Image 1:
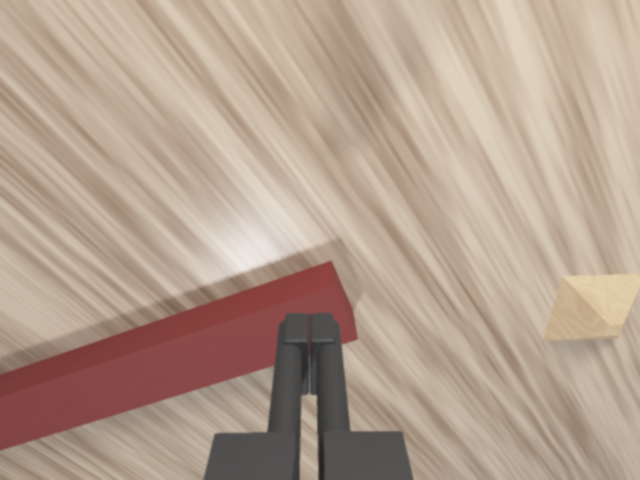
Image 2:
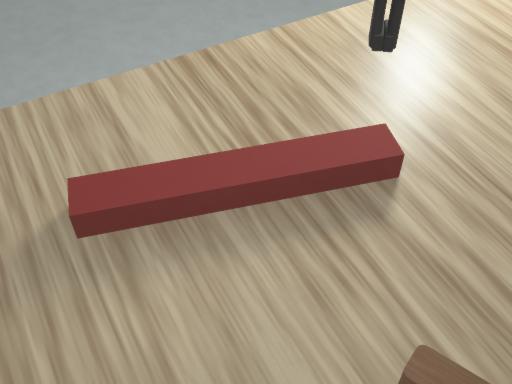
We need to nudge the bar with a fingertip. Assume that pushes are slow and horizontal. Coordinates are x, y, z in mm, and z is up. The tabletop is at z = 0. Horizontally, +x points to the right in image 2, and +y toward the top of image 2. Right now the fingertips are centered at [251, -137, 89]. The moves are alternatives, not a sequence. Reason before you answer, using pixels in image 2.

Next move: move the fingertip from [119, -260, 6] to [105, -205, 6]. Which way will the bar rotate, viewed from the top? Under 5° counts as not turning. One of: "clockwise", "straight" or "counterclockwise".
Center of mass: [239, 177]
Path: [209, 235] to [195, 181]
Looking along the push, its line passes 33 mm left of the center of mass.
Pushing on the left turns it clockwise.
Answer: clockwise

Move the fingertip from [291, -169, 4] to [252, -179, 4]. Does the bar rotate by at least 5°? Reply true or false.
Center of mass: [239, 177]
Path: [419, 151] to [374, 160]
The line of the push goes through the center of mass.
That leaves almost no lever to turn it.
Answer: false

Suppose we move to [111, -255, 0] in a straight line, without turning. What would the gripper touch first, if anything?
Path of the gripper's tip: [381, 43] to [199, 235]
Height above the table: 89 mm to 0 mm
After 145 mm, a finger hits the bar at [262, 180].
Answer: The bar
